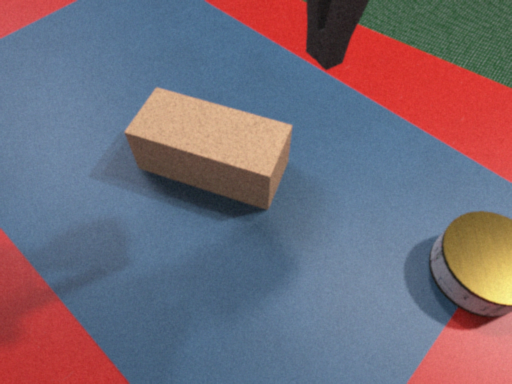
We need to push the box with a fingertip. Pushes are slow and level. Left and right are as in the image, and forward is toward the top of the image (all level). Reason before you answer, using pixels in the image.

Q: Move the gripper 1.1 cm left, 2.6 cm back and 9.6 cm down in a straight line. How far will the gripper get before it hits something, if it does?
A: Path of the gripper's tip: (323, 57) to (295, 181)
Height above the table: 19.0 cm to 9.4 cm
Nothing is in the way.
Answer: All the way
